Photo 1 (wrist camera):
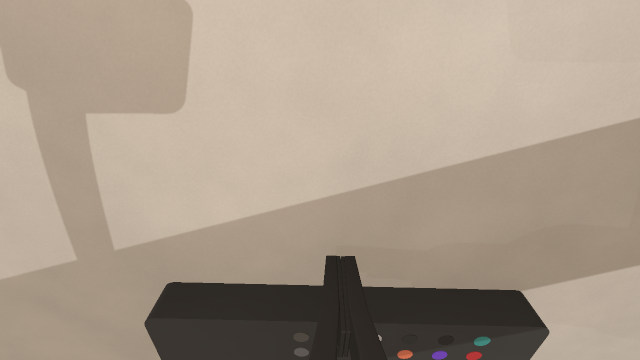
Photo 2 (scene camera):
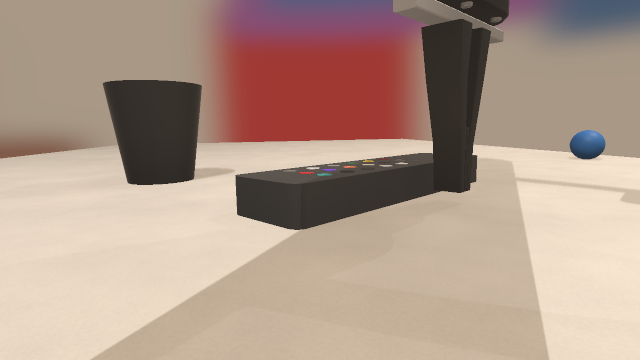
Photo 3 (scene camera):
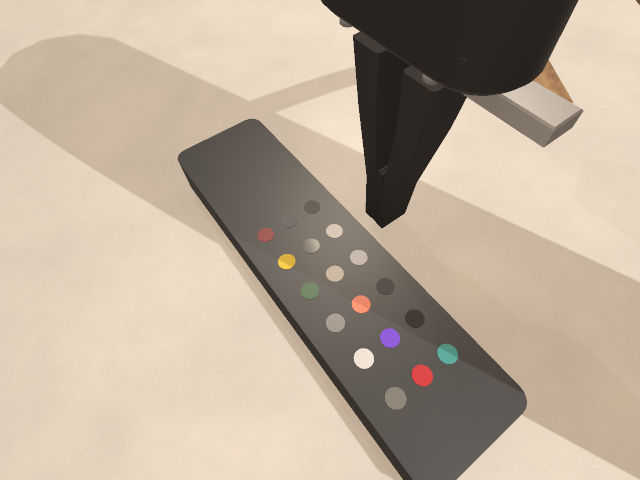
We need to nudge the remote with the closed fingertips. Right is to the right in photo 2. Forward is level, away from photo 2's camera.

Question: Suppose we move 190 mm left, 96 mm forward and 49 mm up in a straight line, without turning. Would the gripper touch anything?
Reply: Yes.
